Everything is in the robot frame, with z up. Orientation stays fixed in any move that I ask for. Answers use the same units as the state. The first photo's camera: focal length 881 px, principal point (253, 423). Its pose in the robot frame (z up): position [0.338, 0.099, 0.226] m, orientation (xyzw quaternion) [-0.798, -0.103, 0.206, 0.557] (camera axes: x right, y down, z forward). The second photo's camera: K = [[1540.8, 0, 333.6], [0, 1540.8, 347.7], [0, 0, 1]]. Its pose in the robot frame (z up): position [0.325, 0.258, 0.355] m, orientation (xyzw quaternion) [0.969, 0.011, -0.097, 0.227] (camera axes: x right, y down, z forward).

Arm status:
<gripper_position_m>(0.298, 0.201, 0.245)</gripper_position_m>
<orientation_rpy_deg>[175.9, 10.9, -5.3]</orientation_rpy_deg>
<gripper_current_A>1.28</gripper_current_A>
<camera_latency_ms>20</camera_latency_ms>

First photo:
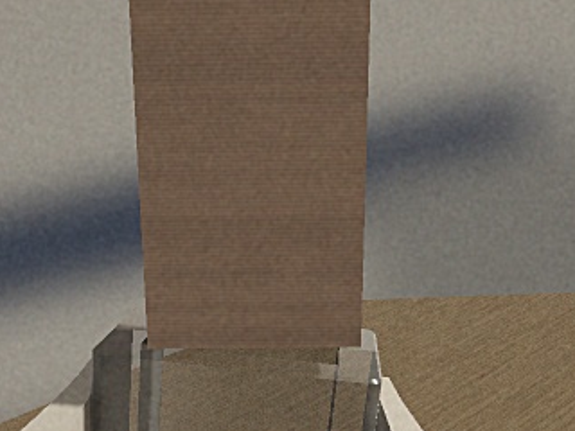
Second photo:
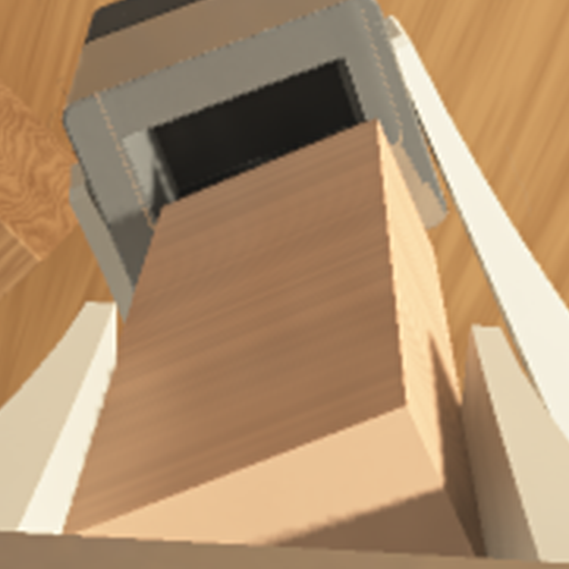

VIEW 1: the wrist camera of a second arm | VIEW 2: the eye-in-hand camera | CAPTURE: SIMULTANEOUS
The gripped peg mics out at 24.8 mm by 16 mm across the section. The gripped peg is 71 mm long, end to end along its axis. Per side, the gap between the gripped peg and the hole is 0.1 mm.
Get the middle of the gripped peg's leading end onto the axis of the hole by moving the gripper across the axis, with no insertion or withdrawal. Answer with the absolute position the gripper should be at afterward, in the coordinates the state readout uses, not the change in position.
(0.294, 0.207, 0.246)
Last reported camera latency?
20 ms
